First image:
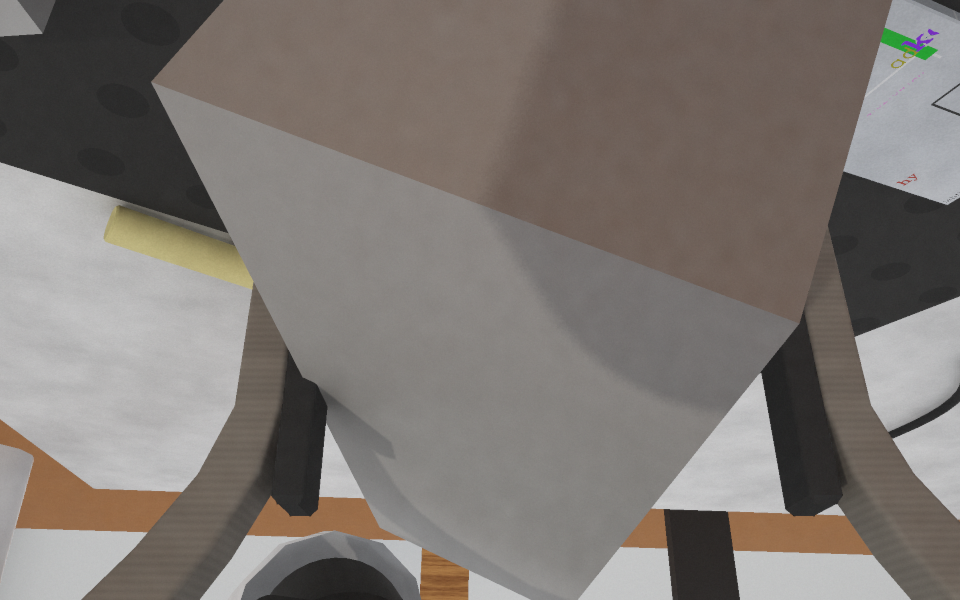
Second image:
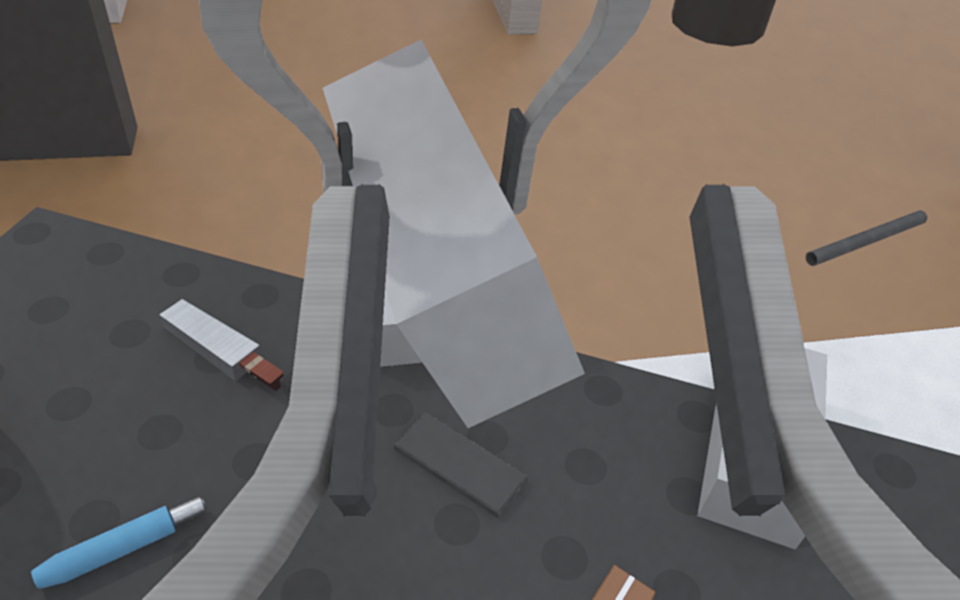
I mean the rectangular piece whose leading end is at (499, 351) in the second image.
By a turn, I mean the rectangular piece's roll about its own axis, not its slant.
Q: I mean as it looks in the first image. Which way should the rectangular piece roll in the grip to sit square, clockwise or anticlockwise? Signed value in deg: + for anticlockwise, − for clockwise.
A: 24
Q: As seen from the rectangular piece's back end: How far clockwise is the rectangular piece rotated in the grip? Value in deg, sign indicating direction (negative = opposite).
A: 24
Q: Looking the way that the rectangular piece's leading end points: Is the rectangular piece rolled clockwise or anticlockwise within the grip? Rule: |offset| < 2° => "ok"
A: Clockwise
